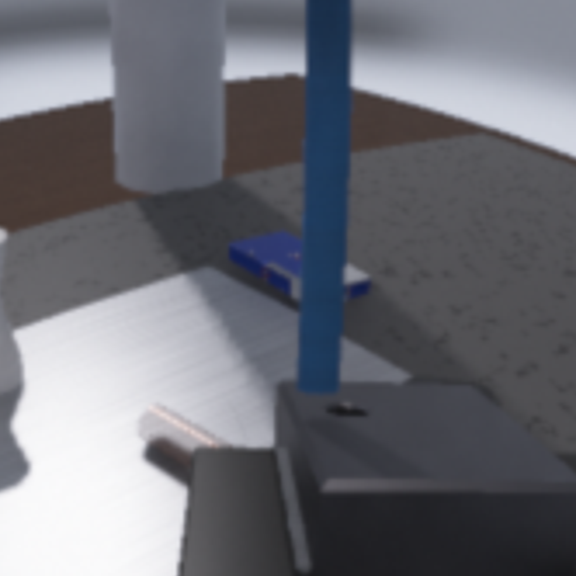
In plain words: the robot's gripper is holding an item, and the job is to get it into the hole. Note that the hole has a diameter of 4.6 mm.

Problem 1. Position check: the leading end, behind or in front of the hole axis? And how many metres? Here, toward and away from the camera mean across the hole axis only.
In front, 0.0039 m
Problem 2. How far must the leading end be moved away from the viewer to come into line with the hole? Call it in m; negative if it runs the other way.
0.0039
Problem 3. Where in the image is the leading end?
[317, 388]
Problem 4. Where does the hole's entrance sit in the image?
[347, 409]
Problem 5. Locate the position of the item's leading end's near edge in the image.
[316, 394]
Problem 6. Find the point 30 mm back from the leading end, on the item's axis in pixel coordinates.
[328, 90]
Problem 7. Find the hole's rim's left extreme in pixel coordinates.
[326, 408]
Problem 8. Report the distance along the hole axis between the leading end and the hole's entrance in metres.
0.0031 m
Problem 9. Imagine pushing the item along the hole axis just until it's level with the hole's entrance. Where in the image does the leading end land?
[315, 417]
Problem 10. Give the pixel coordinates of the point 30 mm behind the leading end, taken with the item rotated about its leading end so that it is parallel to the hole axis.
[328, 90]
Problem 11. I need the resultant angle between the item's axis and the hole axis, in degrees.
0°
